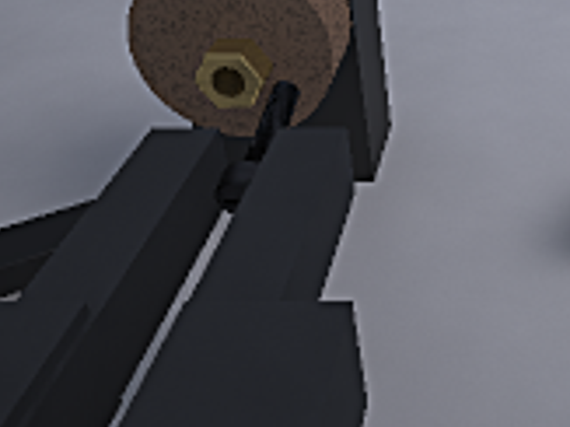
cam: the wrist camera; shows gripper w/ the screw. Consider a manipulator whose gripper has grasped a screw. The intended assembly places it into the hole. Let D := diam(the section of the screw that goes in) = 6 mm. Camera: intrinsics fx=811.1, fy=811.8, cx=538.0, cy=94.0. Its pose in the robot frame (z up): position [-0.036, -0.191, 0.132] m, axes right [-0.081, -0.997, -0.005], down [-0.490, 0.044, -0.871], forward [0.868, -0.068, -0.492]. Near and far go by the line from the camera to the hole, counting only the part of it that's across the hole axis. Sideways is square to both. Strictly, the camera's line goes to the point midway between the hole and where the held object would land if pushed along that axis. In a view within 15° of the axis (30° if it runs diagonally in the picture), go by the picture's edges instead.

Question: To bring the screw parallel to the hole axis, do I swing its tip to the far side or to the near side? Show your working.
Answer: If it were straight, the screw would be seen about 33° from end-on
It's seen about 44° from end-on
Its tail end leans 44 - 33 = 11° to the far side, so its tip points to the near side
Answer: far side
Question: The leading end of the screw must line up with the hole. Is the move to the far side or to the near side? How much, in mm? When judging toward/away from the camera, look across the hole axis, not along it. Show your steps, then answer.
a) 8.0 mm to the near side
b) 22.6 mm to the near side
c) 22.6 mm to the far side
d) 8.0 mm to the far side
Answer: Tip at (286, 90), hole at (228, 82)
Gap along the axis ≈ 3.5 mm
Pushed straight in, it lands at (291, 82)
Its miss has a component of 30.9 px to the near side
Scale that way ≈ 3.85 px/mm
Offset = 30.9 / 3.85 = 8.0 mm
Answer: d
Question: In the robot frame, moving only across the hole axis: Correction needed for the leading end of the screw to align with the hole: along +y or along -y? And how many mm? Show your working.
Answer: Move right ≈ -11.1 mm, along [-0.07, -0.81, -0.59]
Move to the far side ≈ 8.0 mm, along [0.05, 0.59, -0.81]
y: -11.1 × -0.81 + 8.0 × 0.59 = 13.7 mm
Answer: +y, 13.7 mm
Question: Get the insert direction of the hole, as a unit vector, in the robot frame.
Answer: [1.00, -0.08, 0.00]
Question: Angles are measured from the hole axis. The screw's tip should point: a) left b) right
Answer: b
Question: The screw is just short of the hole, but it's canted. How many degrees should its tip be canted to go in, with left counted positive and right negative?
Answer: -6°
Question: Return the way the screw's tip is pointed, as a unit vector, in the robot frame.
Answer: [0.97, -0.09, 0.21]
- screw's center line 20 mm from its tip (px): (261, 157)
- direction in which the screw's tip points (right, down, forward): [0.01, -0.66, 0.75]
